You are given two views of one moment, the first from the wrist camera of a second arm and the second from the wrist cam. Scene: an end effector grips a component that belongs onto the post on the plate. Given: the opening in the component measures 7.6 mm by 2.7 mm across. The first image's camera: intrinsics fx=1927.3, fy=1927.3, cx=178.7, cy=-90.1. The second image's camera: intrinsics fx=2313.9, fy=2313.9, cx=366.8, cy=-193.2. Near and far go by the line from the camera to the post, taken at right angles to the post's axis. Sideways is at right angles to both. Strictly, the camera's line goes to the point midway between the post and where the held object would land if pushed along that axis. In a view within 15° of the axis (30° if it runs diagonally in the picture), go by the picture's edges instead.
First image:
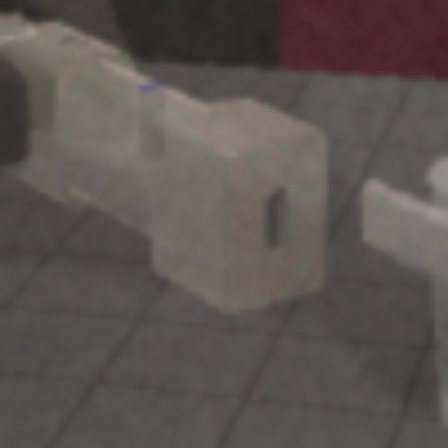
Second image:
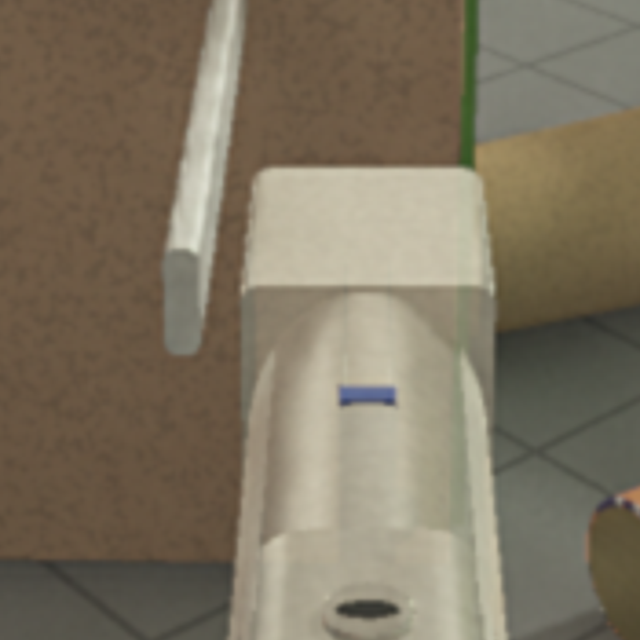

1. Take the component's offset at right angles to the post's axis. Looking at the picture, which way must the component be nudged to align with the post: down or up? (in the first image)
Up

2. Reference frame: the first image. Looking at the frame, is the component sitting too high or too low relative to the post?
Too low

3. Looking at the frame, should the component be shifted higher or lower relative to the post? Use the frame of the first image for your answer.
Higher

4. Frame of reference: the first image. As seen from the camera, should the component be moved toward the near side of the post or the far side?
far
